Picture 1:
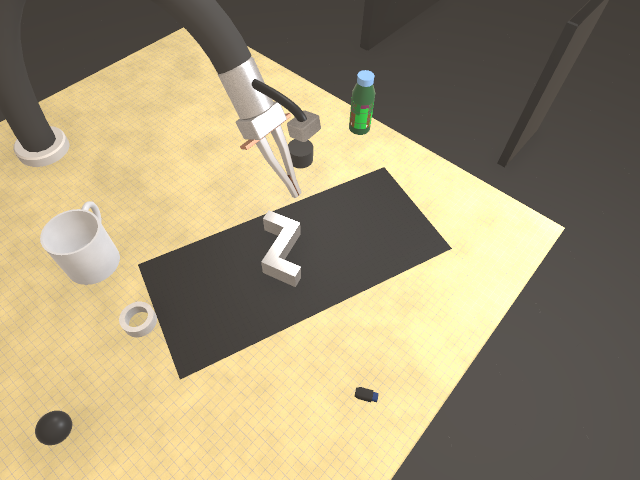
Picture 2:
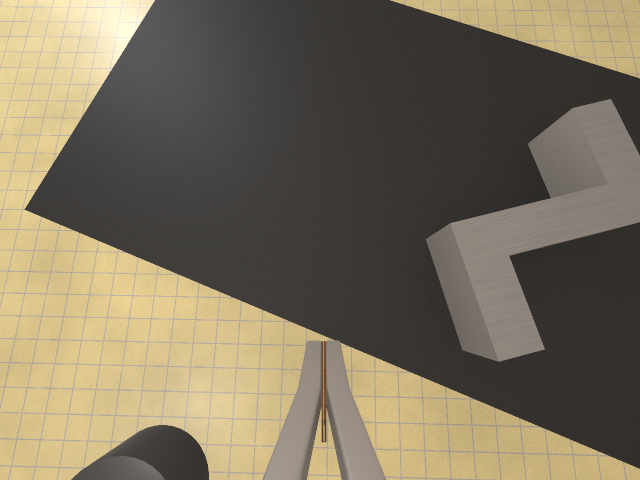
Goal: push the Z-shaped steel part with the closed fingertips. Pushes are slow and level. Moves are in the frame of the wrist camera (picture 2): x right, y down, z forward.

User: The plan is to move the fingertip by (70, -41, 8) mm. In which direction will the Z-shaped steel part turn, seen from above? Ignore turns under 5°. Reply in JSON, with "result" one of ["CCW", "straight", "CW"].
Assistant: {"result": "straight"}
